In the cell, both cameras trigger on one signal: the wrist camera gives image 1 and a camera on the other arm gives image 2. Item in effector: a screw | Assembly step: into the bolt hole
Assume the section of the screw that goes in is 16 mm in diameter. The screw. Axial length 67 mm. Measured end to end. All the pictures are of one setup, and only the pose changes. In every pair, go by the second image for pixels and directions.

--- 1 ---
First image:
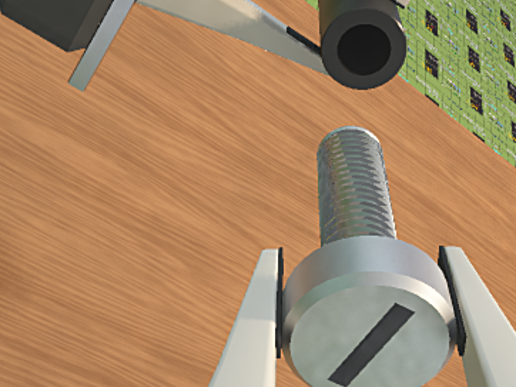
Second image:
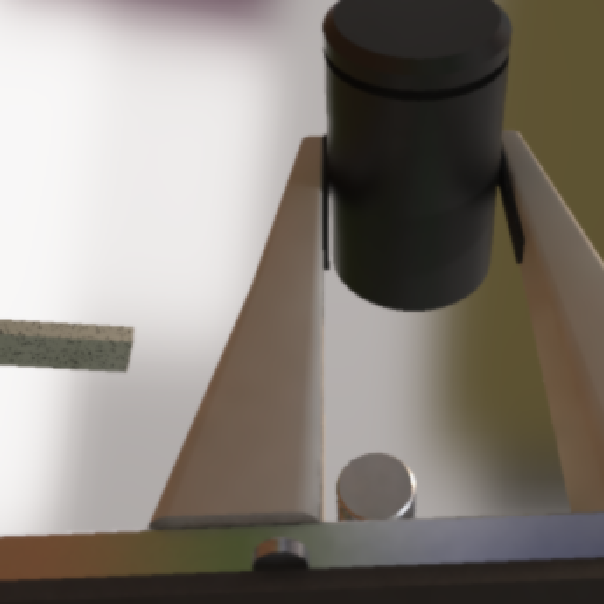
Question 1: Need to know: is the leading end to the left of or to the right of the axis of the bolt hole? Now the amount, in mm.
Left, 5.9 mm
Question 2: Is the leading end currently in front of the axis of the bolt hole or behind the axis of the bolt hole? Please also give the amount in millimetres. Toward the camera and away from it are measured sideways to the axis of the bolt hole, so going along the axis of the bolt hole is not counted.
In front, 4.8 mm
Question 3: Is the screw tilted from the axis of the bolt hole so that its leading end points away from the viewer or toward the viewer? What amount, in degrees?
0 deg
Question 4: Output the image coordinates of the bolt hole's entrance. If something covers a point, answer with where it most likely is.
(411, 254)
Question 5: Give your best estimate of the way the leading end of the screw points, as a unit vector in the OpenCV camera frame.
[-0.01, -0.81, -0.58]

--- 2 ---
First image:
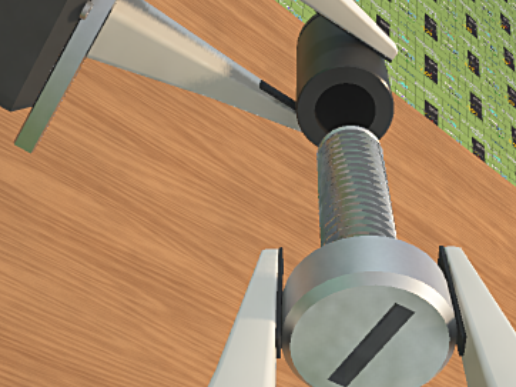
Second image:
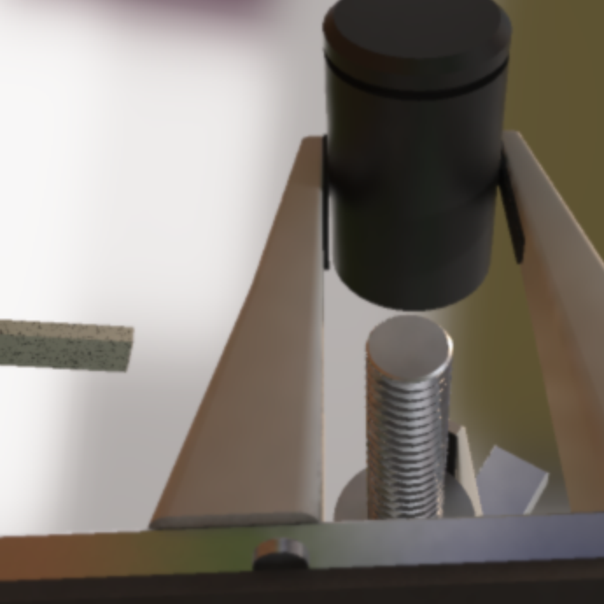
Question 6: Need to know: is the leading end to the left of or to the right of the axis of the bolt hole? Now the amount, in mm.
0.0 mm
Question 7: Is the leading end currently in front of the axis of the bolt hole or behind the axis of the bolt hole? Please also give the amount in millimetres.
0.0 mm
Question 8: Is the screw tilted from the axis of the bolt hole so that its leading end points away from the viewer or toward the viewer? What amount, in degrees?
0 deg
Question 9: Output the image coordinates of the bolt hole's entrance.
(411, 254)
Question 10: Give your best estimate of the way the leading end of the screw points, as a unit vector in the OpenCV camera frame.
[-0.01, -0.81, -0.58]
